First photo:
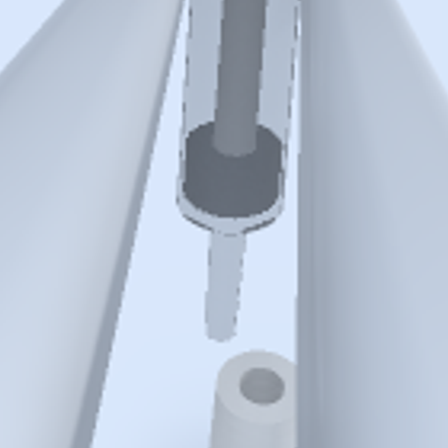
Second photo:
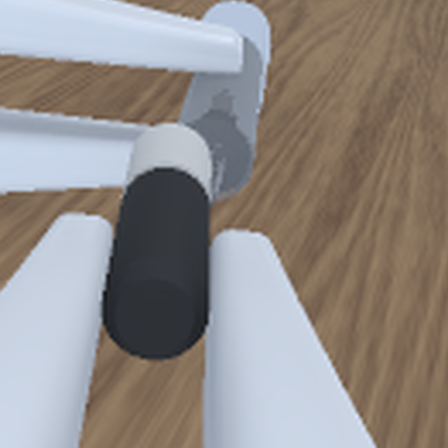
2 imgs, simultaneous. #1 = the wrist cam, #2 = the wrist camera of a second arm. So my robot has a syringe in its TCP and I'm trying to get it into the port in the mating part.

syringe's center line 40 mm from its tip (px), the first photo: (242, 30)
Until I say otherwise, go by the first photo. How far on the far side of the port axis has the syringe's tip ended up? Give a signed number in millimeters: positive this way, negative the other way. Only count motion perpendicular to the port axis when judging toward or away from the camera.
5
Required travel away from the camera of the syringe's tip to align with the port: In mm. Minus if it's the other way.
-5
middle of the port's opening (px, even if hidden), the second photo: (170, 162)
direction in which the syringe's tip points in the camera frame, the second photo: [-0.08, 0.11, -0.99]
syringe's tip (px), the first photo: (220, 331)
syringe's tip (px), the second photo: (202, 198)
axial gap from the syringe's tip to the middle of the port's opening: 3 mm
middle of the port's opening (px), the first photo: (261, 385)
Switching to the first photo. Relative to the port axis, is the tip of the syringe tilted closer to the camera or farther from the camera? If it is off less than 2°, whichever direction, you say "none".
closer
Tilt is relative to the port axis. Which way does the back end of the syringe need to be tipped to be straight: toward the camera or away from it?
The back end needs to be tipped toward the camera.
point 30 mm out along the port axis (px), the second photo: (177, 98)
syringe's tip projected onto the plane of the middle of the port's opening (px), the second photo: (202, 205)
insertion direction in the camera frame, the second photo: [-0.02, 0.15, -0.99]
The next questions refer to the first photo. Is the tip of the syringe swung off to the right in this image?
Yes.
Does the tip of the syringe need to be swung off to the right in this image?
No.
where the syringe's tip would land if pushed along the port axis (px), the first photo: (218, 350)
